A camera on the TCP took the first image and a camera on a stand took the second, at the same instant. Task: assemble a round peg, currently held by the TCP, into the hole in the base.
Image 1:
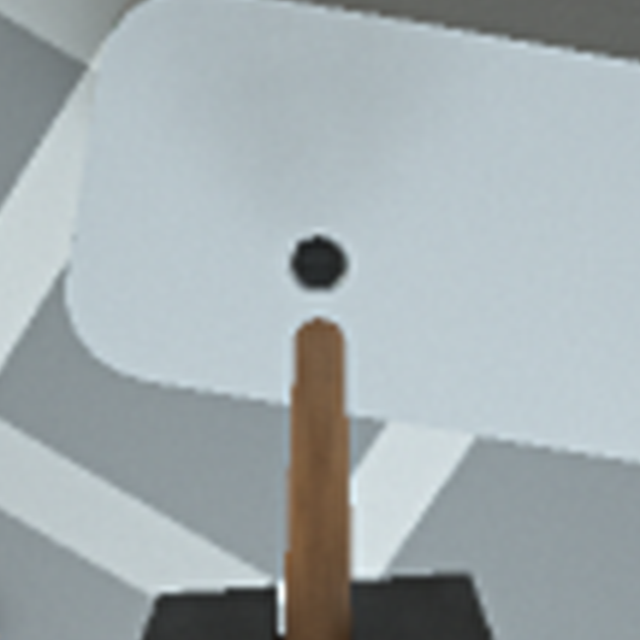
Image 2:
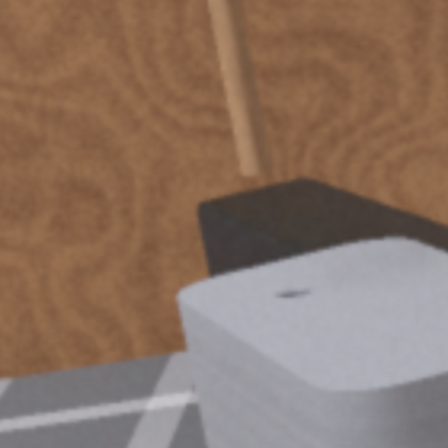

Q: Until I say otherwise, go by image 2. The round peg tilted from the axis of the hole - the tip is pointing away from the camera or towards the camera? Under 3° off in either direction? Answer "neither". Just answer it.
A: neither
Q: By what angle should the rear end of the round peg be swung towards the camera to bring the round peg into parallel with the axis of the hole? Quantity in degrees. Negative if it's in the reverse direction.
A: 0
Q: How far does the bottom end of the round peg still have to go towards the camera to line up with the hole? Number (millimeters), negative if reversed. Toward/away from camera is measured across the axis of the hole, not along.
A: -1.0
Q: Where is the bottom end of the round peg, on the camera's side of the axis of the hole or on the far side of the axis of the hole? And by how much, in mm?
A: camera's side, 1.0 mm
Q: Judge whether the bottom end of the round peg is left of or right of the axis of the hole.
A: left
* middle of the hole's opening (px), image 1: (318, 263)
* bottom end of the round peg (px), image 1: (319, 343)
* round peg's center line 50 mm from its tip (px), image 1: (319, 577)
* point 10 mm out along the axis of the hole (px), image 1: (318, 294)
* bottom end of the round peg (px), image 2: (257, 171)
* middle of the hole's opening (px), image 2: (295, 292)
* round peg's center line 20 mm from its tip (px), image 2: (227, 19)
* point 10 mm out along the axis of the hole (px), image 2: (281, 217)
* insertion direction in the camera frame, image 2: [0.20, 0.97, 0.11]
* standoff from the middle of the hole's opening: 16.7 mm
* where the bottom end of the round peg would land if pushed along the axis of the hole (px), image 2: (282, 296)
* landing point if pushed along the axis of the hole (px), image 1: (319, 287)
